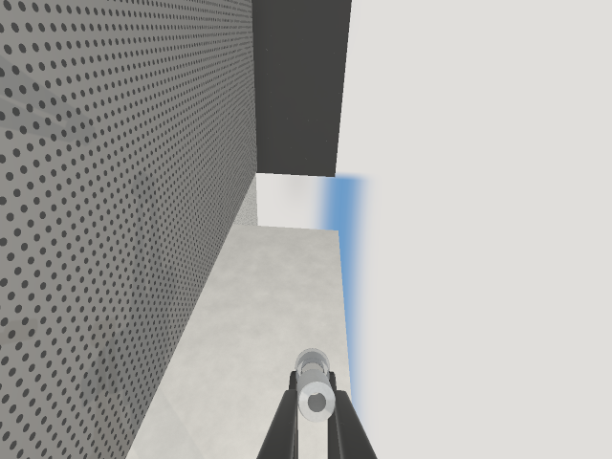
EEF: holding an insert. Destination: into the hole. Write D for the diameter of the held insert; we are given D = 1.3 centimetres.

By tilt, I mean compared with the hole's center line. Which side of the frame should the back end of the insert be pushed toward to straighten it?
Left

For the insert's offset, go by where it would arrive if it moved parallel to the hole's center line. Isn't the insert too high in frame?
Yes

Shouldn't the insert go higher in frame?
No

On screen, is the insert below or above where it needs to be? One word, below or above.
above
